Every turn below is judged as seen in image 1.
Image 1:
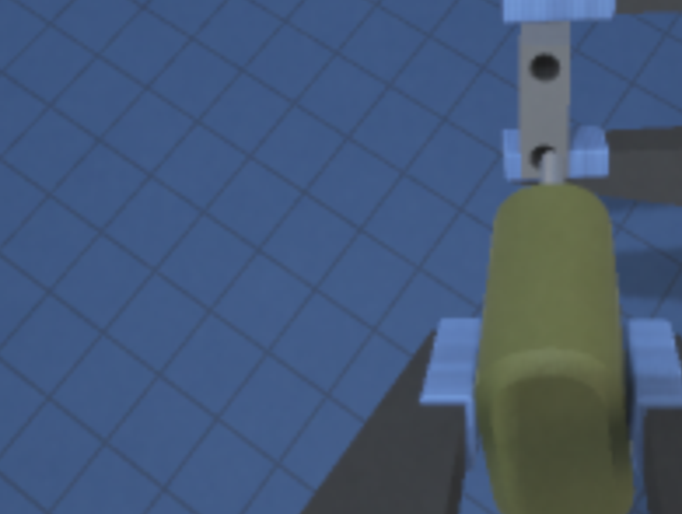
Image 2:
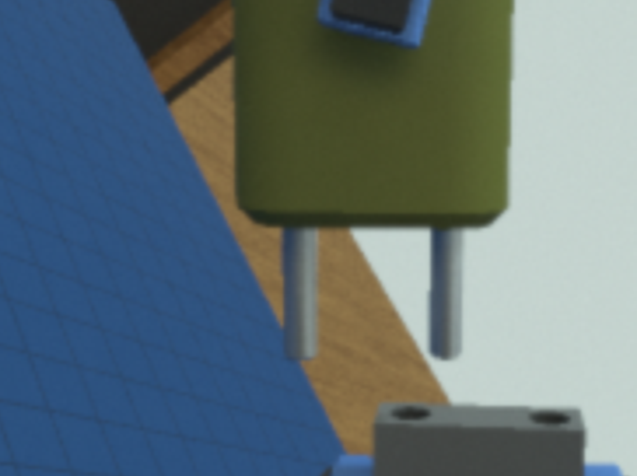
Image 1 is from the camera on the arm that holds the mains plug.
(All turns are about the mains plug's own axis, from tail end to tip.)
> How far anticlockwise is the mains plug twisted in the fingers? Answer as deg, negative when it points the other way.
6.9
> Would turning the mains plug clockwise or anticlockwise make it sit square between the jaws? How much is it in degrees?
6.9° clockwise
